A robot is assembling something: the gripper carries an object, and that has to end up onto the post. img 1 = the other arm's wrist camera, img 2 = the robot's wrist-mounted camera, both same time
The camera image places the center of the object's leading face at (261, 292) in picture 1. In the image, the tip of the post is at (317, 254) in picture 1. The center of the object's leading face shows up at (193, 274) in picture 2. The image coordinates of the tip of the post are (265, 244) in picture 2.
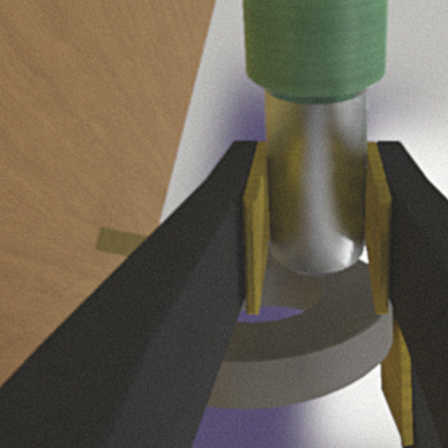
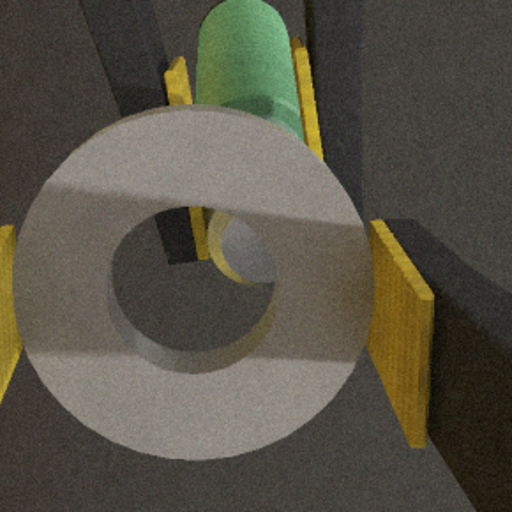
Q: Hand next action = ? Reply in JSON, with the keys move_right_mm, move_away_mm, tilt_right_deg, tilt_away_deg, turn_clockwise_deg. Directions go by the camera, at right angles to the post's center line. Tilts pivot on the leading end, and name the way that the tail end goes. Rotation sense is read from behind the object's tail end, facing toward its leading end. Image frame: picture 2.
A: {"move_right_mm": 9.8, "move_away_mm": -0.4, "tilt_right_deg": 0, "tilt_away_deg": 13, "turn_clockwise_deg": 0}
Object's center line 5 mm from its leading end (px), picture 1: (263, 319)
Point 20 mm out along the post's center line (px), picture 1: (318, 346)
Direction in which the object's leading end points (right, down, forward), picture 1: [-0.04, -0.98, -0.21]
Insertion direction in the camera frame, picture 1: [-0.01, -0.91, -0.42]
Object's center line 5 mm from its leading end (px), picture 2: (192, 285)
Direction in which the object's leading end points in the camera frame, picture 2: [0.03, -0.19, 0.98]
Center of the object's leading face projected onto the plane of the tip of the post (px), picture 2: (194, 249)
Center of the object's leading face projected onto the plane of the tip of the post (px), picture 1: (260, 258)
